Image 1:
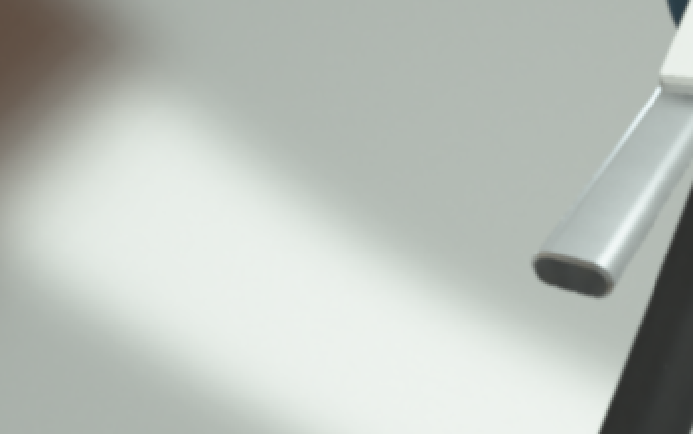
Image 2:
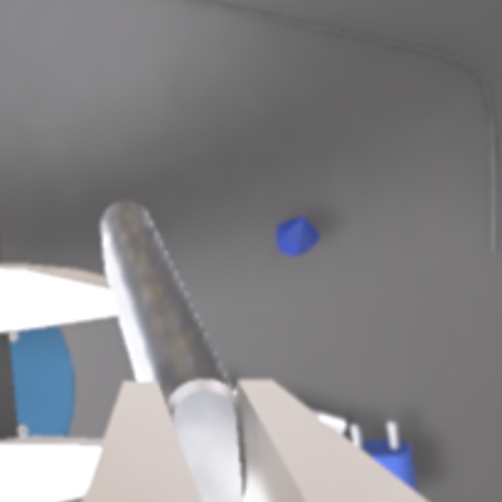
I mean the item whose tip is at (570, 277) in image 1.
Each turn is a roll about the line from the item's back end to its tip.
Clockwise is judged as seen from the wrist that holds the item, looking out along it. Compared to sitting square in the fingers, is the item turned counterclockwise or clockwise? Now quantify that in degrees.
counterclockwise, 6.3°

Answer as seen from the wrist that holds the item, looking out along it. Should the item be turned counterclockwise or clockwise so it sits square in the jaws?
clockwise

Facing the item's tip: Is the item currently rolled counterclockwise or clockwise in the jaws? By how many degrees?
clockwise, 6.3°
